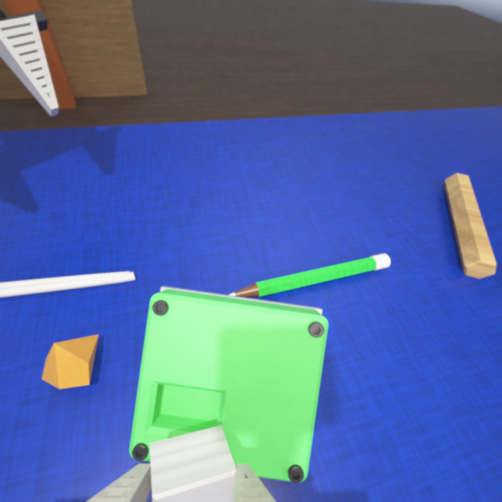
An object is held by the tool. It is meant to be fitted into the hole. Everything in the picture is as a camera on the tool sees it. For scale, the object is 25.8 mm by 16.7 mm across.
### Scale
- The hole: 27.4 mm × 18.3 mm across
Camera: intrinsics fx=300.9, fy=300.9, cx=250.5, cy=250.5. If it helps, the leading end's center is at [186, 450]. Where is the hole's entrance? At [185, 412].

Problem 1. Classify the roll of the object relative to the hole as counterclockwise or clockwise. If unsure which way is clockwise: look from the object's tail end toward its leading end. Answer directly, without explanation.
Counterclockwise

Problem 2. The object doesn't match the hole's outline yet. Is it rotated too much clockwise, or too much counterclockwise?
It's rotated too much counterclockwise.

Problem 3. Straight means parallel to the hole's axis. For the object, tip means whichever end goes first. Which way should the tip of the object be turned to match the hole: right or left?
Right

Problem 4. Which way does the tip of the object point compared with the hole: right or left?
Left

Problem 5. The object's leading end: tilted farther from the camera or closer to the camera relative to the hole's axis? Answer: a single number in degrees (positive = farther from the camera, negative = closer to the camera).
-6

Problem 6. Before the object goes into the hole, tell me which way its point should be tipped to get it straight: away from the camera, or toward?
Away

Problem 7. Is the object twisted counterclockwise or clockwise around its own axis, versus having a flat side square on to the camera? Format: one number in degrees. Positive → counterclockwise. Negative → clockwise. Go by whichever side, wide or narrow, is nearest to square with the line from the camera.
-8

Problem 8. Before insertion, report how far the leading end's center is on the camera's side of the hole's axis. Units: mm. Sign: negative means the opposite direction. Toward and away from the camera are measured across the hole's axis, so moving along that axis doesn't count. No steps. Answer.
-5

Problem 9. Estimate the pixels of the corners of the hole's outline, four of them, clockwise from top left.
[156, 385], [220, 395], [214, 438], [150, 429]

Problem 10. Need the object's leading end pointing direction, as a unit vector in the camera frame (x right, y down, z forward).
[-0.35, -0.23, 0.91]

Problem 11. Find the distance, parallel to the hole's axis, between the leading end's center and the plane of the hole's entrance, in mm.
14 mm

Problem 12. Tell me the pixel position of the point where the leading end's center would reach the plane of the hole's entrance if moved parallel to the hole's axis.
[194, 428]
